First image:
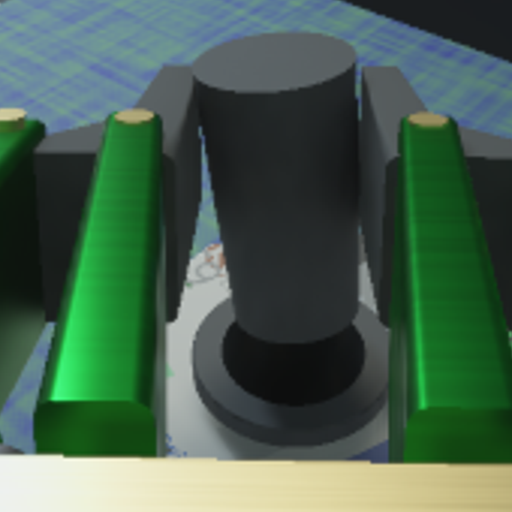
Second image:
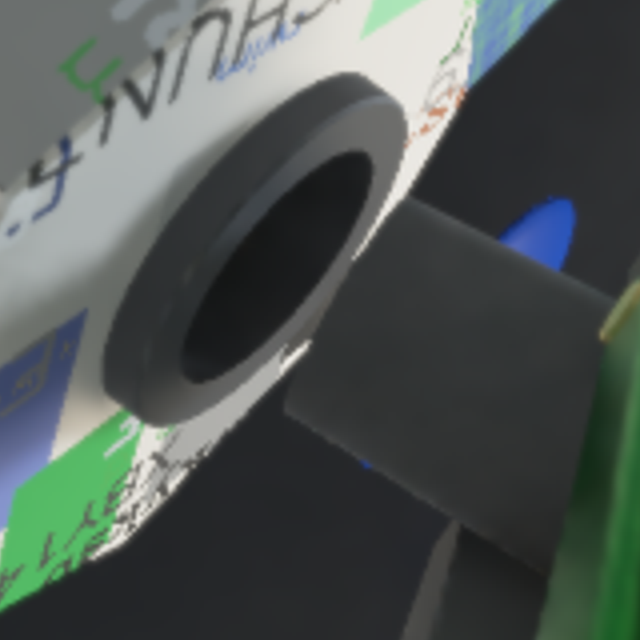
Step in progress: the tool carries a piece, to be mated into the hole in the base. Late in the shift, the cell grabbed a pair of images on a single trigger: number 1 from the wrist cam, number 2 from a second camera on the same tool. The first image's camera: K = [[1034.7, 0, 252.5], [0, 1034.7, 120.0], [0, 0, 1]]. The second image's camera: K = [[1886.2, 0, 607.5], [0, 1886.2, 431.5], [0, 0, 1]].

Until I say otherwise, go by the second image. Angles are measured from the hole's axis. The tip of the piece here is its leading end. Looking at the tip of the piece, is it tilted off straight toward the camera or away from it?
Toward

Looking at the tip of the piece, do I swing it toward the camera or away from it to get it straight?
Away

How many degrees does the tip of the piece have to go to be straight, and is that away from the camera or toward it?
8°, away from the camera

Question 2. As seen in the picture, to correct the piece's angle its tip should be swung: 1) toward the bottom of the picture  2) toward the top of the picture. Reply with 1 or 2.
2

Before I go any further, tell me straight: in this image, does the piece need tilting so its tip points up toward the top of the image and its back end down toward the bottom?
Yes

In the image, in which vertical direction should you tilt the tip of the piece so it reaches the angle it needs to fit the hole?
Up

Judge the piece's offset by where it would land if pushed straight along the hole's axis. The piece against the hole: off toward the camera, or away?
away

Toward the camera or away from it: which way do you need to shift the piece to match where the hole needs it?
Toward

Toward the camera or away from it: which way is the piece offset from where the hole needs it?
Away
